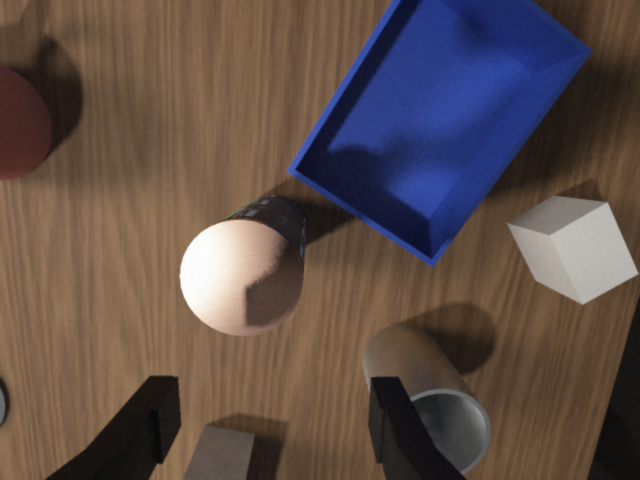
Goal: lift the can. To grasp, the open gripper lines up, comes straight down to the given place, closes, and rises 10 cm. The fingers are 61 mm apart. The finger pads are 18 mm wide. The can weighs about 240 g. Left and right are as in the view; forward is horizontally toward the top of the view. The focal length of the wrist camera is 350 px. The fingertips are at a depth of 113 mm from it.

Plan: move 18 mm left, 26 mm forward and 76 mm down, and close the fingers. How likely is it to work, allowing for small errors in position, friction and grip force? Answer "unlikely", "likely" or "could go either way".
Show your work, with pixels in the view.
Open fingertips: (193, 261) and (311, 262)
Their height above the table: 104 mm
Way in: clear.
The fingers overlap it by 30 mm from their tips.
Width at the pads: 52 mm
Once gripped, the pads press on it head-on.
Weight: about 240 g
Center of mass: (262, 245), 1 mm horizontally from the middle of where it's gripped
The pads can hold that.
Answer: likely

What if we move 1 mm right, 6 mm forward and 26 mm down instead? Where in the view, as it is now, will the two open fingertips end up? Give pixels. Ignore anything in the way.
(206, 342) and (361, 343)

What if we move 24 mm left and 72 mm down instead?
(183, 311) and (300, 312)

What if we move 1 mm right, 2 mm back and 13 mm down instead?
(196, 381) and (365, 381)

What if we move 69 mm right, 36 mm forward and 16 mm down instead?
(387, 277) and (556, 279)

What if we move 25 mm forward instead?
(173, 328) and (371, 329)

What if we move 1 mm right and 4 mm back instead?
(183, 410) and (371, 410)
